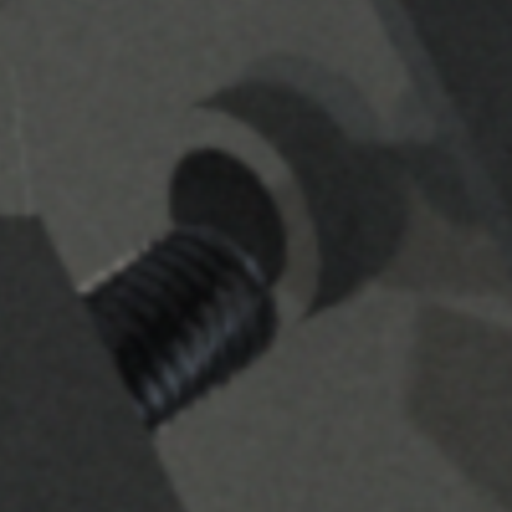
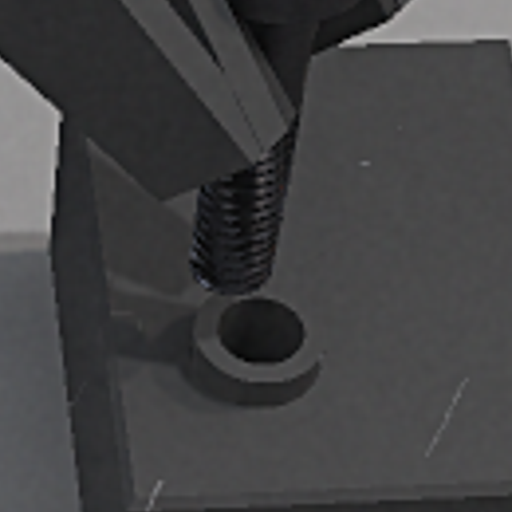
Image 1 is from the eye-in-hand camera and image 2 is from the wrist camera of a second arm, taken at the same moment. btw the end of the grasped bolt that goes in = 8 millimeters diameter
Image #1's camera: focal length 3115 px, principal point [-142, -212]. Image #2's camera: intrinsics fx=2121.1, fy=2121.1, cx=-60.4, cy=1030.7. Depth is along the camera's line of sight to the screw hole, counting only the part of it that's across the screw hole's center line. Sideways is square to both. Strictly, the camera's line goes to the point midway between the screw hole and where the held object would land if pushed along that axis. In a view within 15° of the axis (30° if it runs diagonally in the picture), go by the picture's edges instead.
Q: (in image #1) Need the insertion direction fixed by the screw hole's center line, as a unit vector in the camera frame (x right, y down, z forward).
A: [0.75, -0.26, 0.61]
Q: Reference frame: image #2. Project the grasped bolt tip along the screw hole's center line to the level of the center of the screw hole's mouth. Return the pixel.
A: [222, 310]
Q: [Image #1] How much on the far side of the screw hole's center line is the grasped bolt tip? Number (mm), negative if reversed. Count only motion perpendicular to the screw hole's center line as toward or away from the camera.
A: -3.2
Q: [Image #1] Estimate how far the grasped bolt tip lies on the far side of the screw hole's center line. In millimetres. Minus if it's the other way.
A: -3.2
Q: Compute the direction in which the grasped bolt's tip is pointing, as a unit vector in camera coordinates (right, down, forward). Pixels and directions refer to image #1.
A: [0.70, -0.34, 0.63]
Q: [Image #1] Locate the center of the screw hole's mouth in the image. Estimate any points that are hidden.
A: [226, 222]
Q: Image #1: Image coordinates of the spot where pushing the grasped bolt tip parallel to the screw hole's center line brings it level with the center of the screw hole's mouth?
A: [289, 254]
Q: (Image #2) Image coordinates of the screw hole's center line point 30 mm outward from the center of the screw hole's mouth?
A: [317, 68]
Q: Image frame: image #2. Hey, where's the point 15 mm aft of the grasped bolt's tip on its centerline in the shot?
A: [252, 129]
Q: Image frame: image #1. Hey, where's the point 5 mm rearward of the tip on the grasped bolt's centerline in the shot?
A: [155, 335]
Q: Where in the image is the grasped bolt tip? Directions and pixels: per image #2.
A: [230, 269]
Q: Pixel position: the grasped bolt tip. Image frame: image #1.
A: [219, 290]
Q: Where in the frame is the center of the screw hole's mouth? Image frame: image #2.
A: [260, 331]
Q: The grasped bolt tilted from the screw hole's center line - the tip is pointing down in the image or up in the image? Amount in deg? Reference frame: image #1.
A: 5.2 degrees up
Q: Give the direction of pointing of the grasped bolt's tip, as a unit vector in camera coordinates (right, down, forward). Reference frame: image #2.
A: [-0.01, 0.50, 0.87]
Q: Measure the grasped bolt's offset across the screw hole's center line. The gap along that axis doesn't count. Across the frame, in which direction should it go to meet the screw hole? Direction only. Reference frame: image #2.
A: right
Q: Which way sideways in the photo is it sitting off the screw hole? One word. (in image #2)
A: left
